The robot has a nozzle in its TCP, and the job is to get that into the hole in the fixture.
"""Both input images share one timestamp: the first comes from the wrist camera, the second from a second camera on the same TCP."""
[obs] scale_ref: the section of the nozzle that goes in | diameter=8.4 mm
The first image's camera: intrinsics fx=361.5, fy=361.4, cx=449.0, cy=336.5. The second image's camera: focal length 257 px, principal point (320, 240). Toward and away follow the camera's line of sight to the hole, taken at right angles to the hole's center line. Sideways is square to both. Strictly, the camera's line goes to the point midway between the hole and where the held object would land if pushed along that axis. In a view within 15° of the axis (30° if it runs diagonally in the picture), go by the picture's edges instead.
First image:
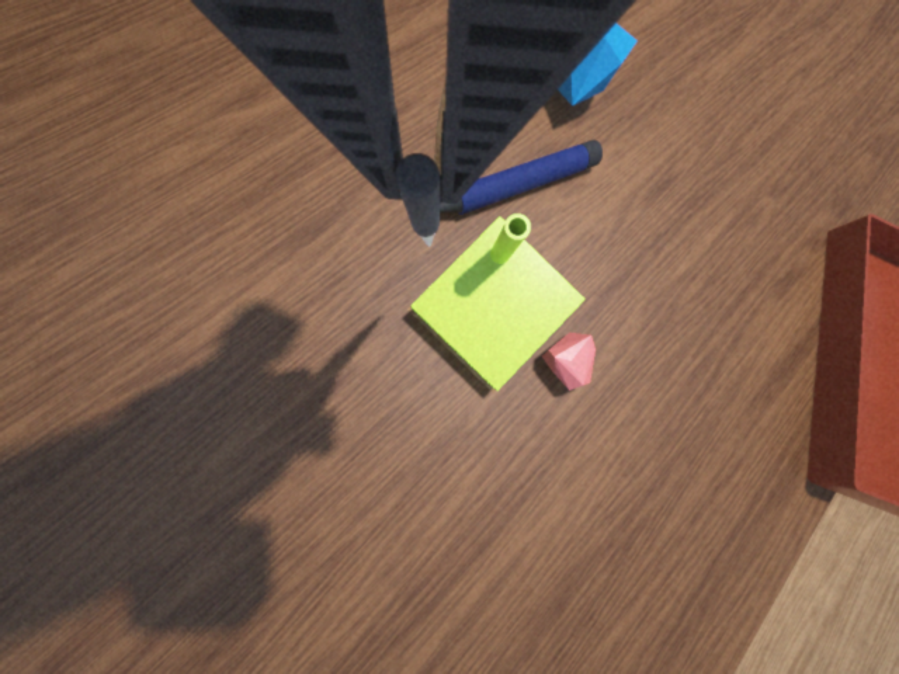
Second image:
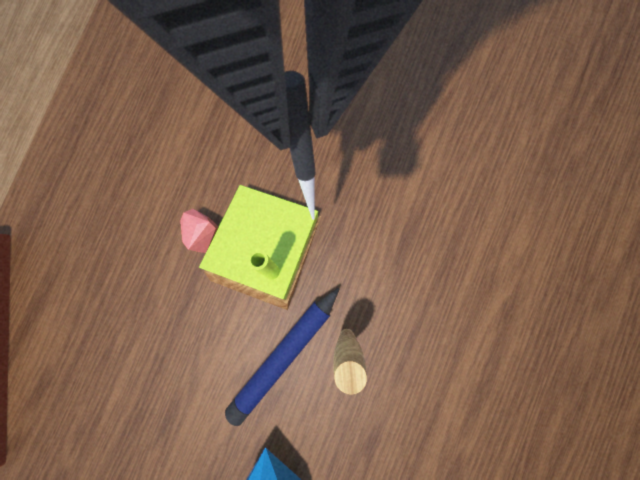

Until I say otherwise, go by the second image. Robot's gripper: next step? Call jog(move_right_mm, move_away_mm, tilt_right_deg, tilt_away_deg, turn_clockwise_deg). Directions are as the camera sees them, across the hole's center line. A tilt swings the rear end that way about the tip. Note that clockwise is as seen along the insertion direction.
jog(-42.8, -8.5, -1, -8, 0)
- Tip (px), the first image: (429, 244)
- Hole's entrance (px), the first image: (517, 226)
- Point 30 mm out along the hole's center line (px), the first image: (534, 200)
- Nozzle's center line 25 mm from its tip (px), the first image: (427, 234)
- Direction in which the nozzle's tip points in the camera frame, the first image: [-0.03, -0.09, 1.00]
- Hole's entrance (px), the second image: (257, 259)
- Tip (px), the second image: (313, 218)
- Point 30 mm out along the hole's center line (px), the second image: (243, 248)
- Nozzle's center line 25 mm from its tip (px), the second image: (309, 197)
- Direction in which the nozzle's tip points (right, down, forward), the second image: [0.06, 0.39, 0.92]
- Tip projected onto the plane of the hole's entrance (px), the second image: (313, 219)
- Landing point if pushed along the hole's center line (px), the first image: (429, 246)
